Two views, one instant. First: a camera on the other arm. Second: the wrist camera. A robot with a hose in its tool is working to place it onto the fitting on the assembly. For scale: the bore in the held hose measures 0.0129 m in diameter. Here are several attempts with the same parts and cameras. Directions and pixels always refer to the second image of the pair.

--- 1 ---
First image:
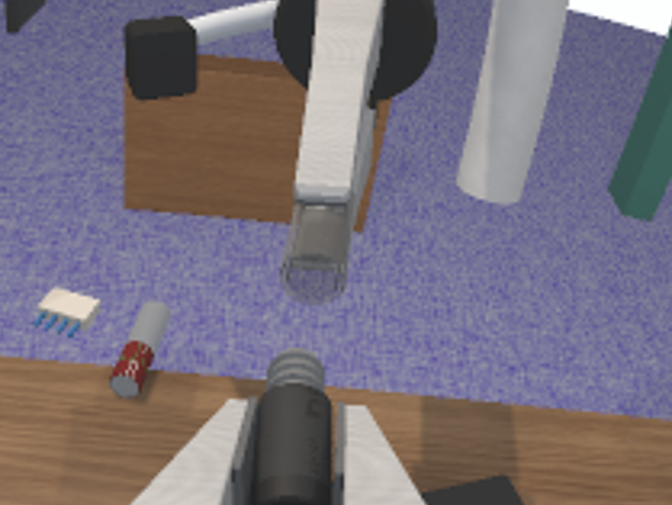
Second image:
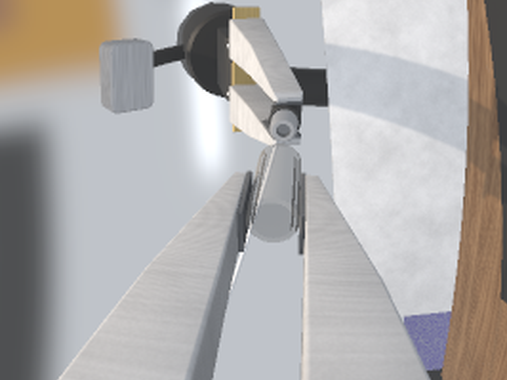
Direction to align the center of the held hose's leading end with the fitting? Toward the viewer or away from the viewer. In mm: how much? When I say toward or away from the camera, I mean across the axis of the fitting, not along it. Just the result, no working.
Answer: 3.1 mm toward
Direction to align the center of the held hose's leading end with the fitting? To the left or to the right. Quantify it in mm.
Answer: 0.5 mm left
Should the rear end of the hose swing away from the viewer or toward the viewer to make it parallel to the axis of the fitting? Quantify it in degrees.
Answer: 5° toward
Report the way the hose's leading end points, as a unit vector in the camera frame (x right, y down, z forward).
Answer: [0.06, -0.43, 0.90]

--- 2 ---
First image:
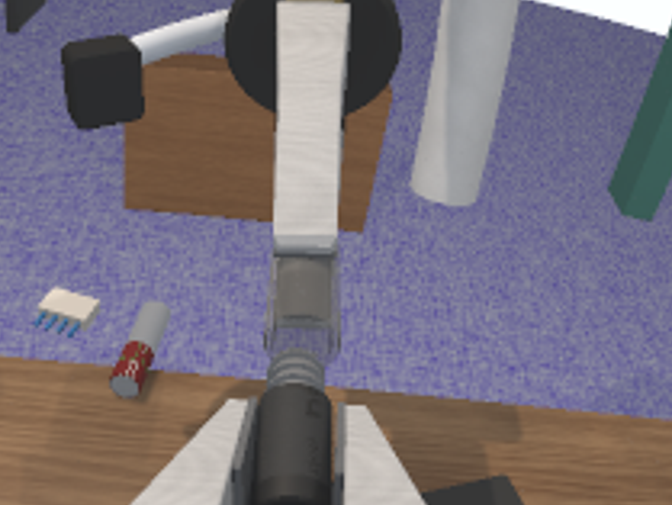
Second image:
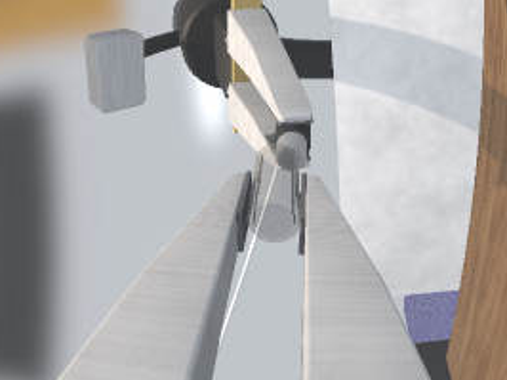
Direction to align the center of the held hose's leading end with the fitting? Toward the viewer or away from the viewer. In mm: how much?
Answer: 1.5 mm toward
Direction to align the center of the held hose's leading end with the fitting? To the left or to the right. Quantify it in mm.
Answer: 5.2 mm right
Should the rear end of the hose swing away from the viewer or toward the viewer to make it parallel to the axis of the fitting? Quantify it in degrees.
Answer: 0°
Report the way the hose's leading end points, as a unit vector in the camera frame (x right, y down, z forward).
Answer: [0.02, -0.44, 0.90]

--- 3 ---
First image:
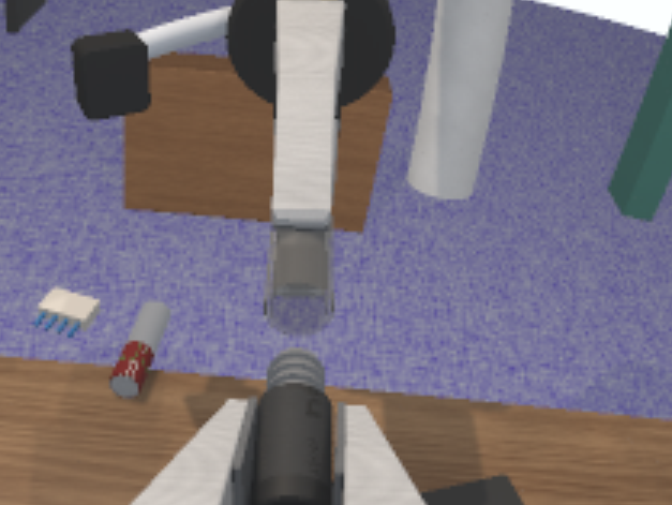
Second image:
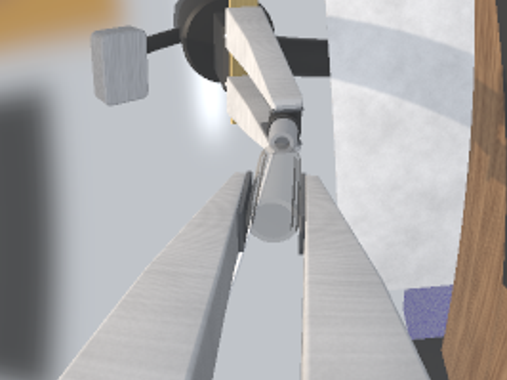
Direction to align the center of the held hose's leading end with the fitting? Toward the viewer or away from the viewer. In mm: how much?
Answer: 0.0 mm
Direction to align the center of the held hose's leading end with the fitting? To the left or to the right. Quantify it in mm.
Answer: 0.0 mm
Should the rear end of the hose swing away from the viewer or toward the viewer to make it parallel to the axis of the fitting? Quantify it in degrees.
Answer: 0°
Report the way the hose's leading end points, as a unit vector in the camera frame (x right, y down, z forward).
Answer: [0.06, -0.43, 0.90]
